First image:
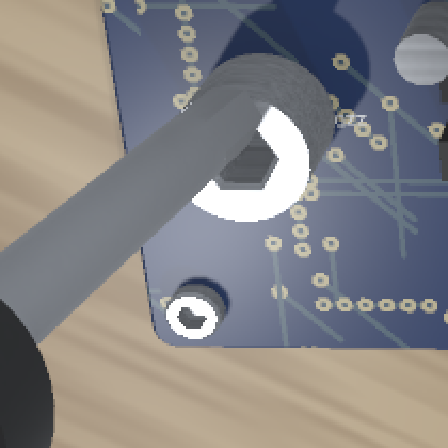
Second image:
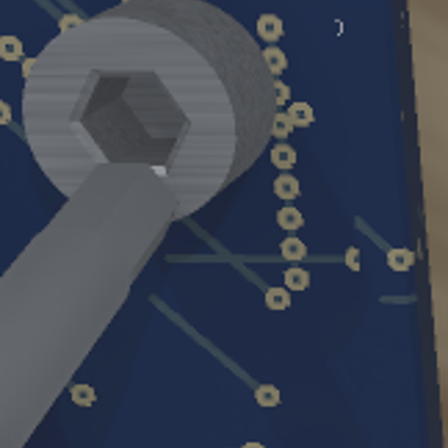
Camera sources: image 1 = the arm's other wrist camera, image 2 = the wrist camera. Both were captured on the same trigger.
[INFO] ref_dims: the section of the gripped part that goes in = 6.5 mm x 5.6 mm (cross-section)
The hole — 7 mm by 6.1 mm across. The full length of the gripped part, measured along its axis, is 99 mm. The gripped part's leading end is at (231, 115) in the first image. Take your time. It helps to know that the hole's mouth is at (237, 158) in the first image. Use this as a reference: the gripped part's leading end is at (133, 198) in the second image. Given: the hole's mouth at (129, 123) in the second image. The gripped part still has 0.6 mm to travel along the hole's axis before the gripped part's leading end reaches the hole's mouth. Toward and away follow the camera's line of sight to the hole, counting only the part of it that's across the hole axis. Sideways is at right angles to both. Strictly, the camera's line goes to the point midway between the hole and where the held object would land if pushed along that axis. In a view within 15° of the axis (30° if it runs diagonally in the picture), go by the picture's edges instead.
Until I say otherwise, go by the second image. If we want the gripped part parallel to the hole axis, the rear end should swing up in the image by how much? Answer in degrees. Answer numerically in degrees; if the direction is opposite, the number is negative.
11

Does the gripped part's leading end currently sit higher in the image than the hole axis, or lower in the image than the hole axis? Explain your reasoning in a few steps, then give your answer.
Leading end at (133, 198), hole at (129, 123)
Gap along the axis ≈ 0.6 mm
Pushed straight in, it lands at (136, 196)
Its miss has a component of 73.5 px down in the image
Scale that way ≈ 14.78 px/mm
Offset = 73.5 / 14.78 = 5.0 mm
Answer: lower

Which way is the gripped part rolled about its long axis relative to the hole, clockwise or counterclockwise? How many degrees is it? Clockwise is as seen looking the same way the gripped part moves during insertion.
1 deg clockwise
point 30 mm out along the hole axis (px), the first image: (106, 355)
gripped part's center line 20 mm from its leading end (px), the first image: (142, 192)
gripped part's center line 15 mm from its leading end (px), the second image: (47, 311)
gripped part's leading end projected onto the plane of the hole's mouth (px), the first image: (233, 112)
